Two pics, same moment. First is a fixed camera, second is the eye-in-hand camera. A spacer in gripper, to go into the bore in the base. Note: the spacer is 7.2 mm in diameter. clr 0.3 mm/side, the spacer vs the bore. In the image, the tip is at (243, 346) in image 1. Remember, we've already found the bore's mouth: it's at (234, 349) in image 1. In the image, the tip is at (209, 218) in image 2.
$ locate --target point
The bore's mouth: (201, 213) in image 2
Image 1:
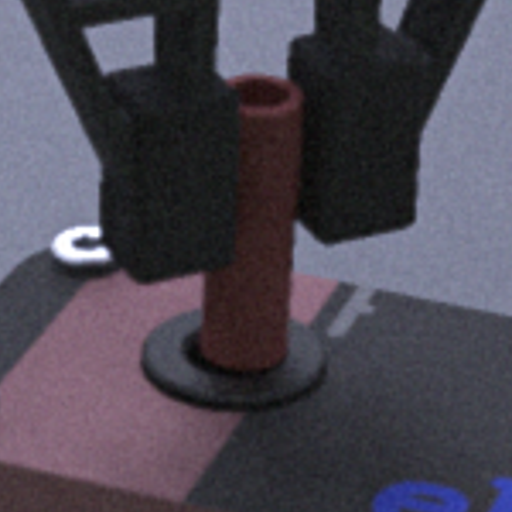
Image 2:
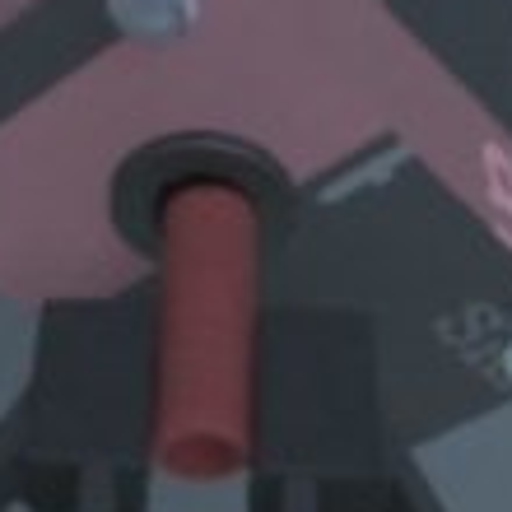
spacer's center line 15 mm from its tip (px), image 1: (253, 186)
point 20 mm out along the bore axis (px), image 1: (240, 131)
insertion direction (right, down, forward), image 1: [-0.03, 0.89, 0.46]
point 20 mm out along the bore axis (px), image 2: (191, 405)
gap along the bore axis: 0.3 mm
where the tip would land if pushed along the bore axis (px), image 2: (209, 216)
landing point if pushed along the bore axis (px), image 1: (243, 349)
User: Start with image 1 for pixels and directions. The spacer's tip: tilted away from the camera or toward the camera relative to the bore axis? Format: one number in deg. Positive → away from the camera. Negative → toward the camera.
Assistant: 1
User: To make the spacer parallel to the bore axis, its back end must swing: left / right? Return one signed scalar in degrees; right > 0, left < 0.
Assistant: -1
